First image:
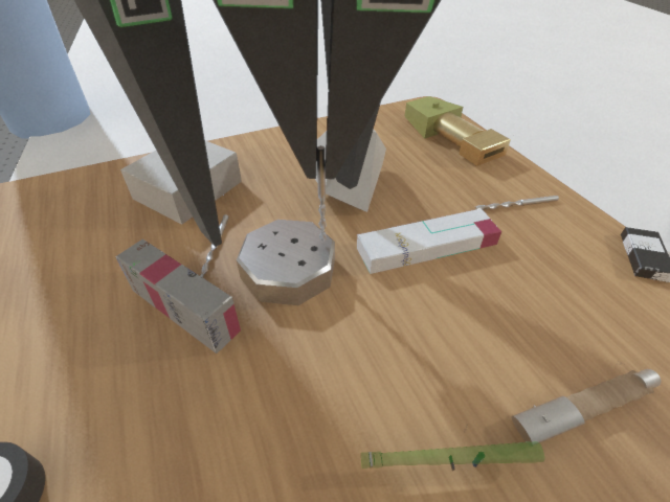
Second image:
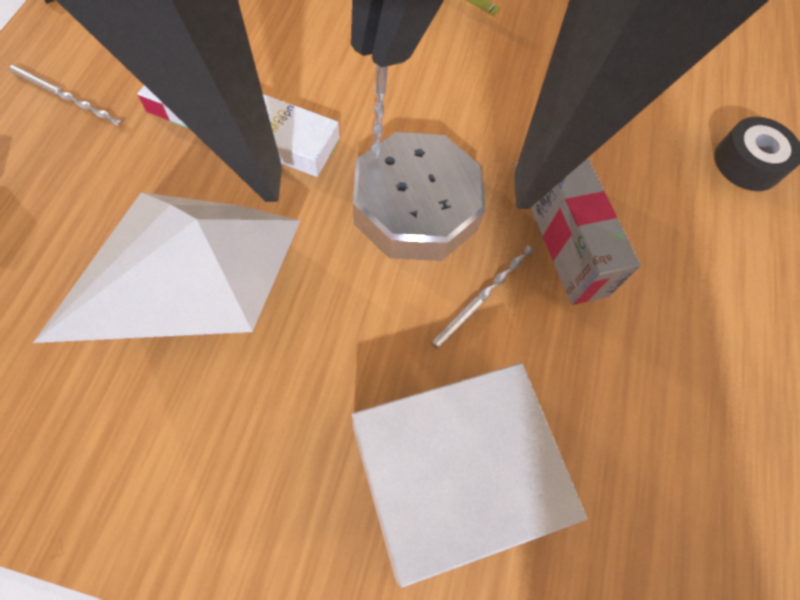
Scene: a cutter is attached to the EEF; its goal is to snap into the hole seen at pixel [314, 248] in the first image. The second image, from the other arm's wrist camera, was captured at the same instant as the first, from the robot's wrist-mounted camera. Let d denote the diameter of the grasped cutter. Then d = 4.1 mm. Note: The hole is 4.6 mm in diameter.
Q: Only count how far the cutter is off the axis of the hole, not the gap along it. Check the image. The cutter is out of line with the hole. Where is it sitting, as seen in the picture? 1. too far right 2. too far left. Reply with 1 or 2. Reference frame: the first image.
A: 1

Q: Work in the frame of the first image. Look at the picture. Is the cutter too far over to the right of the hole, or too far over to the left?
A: right

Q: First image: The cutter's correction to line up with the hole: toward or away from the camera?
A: Toward

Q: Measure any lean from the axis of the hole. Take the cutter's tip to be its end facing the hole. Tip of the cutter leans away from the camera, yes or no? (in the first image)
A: Yes
